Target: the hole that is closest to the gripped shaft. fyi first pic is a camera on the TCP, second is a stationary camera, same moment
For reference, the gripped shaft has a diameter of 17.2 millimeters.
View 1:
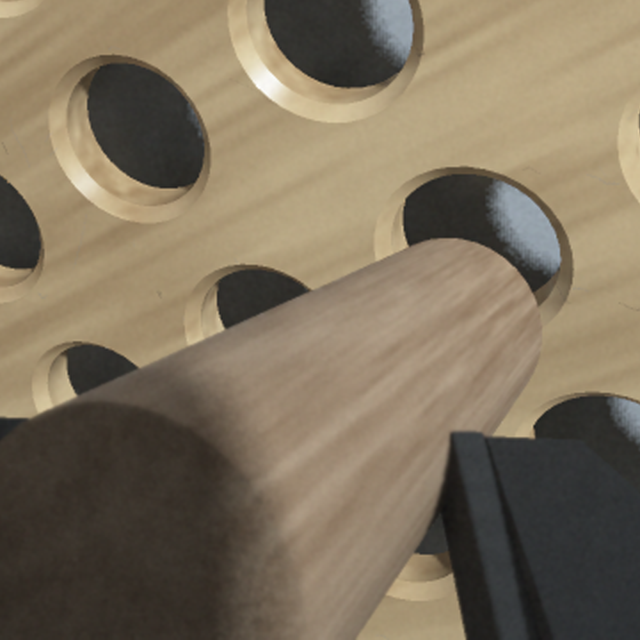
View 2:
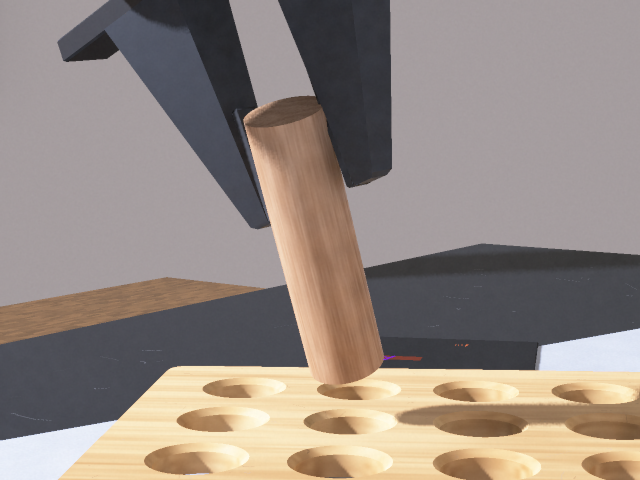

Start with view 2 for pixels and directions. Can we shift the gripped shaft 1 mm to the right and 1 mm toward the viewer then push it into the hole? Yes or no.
No. Tilt the gripped shaft's back end 12 degrees to the right and 18 degrees away from the viewer, pivoting on its leading end. Then make that move, and guide it straight in.

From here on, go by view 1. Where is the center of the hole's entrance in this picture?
[470, 257]

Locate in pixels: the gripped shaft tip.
[451, 327]

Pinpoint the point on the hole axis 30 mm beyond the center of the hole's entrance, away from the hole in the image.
[394, 435]

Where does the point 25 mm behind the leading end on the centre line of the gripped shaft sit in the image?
[373, 392]

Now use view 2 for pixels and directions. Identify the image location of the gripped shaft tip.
[346, 363]

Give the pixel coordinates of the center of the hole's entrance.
[350, 421]

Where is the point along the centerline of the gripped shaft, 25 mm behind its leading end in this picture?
[322, 266]

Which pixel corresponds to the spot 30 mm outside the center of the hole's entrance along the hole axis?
[349, 291]

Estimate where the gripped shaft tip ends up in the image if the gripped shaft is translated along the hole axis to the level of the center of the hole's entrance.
[347, 420]

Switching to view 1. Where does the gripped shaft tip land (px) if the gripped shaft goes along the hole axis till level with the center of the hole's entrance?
[479, 259]

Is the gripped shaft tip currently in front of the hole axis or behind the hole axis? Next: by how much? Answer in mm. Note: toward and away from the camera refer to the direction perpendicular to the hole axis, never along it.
0 mm
